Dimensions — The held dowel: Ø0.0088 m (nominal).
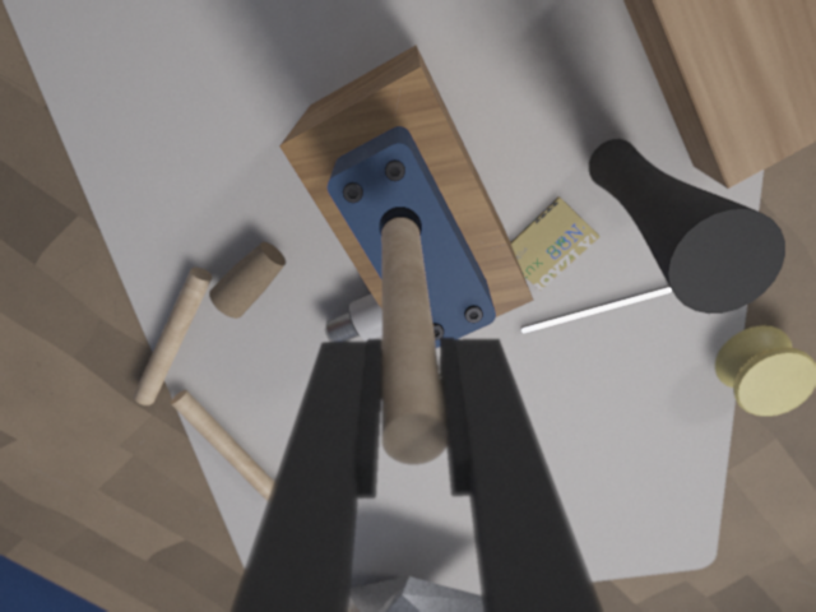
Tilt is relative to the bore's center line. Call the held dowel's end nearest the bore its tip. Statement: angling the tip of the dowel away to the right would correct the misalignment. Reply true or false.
true
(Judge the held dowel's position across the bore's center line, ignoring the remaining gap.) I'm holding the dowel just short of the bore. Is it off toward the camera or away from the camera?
It's off toward the camera.
